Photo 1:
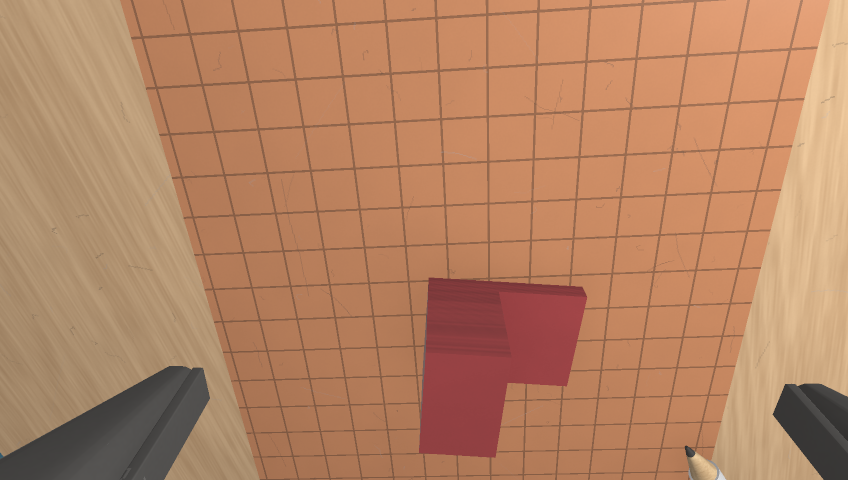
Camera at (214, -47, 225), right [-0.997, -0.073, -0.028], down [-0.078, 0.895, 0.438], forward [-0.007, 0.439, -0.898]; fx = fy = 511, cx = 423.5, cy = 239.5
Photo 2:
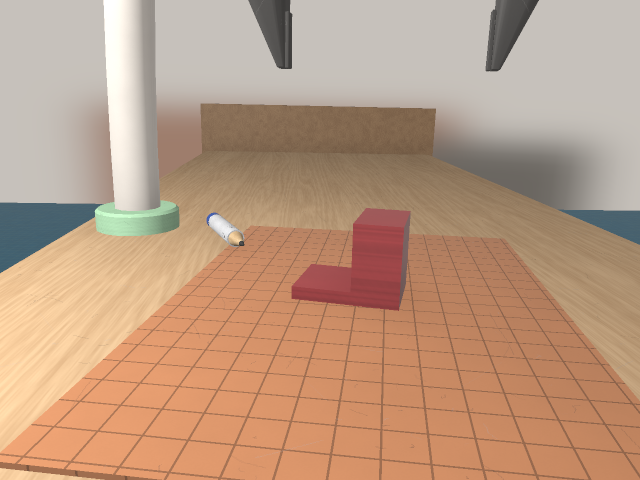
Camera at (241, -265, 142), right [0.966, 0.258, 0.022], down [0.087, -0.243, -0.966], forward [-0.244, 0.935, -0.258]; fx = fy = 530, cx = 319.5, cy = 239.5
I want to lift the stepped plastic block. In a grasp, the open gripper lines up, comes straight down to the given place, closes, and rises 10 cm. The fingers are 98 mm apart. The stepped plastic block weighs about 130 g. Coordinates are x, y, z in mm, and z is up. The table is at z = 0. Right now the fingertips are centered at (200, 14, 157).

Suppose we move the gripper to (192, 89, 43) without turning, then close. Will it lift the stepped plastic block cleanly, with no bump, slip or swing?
Yes

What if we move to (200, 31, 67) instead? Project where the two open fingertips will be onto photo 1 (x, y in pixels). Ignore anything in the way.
(319, 243) and (602, 249)
